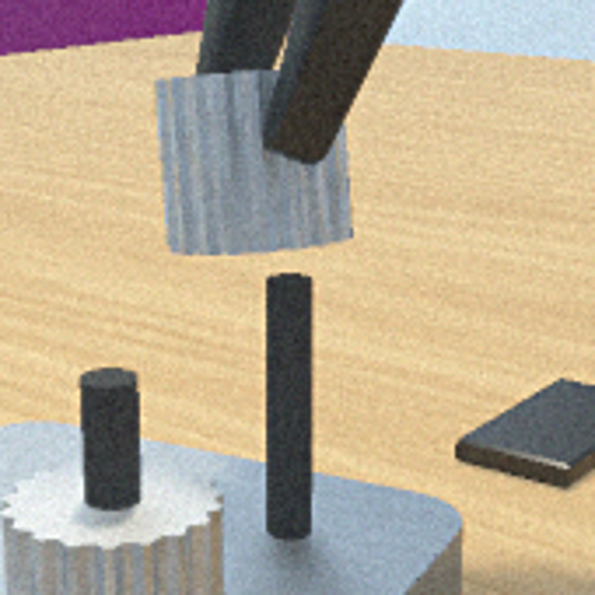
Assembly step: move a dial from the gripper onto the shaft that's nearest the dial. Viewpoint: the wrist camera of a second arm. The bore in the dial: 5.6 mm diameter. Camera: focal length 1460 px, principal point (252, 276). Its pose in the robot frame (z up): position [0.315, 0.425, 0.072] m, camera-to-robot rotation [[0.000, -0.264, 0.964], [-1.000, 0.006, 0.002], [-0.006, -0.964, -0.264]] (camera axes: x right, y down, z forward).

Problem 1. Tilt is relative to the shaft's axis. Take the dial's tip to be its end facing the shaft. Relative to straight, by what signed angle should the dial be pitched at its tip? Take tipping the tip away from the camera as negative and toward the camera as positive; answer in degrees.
-8.2°
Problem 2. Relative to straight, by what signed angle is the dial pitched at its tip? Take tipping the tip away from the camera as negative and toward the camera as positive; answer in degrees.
+8.2°
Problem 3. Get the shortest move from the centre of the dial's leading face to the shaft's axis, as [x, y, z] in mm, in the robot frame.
[1.6, -3.2, 0.0]
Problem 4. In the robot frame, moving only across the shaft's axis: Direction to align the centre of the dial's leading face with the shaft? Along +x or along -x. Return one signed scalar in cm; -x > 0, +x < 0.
-0.16
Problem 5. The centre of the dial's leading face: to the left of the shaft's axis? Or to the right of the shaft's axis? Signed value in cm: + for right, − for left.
-0.32
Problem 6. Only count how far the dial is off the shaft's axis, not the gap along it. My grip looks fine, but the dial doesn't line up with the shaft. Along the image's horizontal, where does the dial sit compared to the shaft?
To the left of it.
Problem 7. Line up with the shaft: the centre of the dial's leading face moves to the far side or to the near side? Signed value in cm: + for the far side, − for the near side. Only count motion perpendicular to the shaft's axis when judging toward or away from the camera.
0.17
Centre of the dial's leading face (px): (260, 243)
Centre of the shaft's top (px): (289, 279)
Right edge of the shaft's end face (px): (313, 279)
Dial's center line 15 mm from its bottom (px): (250, 105)
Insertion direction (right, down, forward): [0.01, 0.96, 0.26]
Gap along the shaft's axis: 0.45 cm
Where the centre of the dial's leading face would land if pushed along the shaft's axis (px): (260, 283)
